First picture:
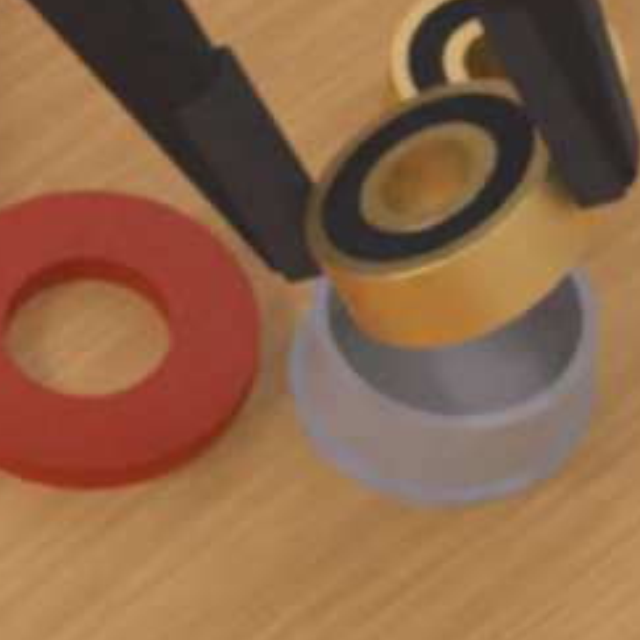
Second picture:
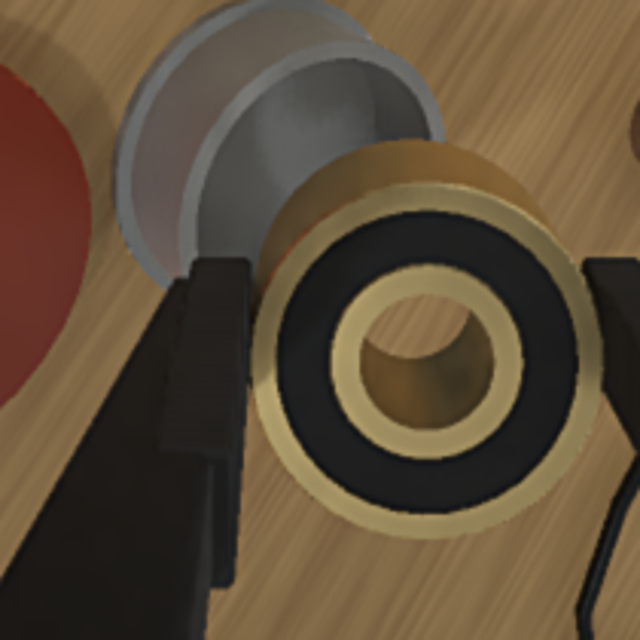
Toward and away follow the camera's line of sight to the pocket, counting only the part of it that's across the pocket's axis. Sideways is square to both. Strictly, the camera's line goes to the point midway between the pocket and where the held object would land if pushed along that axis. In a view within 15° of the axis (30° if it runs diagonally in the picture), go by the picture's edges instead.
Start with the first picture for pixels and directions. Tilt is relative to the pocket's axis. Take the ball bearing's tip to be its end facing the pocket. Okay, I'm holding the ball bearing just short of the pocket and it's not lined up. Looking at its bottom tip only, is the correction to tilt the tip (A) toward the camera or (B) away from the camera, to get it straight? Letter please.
B
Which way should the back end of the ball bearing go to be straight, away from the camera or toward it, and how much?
Toward the camera, 5 degrees.
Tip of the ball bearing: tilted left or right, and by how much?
Right by 31°
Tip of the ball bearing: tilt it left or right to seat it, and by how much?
Left by 31°
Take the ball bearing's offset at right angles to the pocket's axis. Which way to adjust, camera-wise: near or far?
Far.
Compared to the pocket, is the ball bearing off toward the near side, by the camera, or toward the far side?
Toward the near side, 3.5 mm.
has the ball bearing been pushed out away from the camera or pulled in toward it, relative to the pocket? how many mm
pulled in toward the camera, 3.5 mm
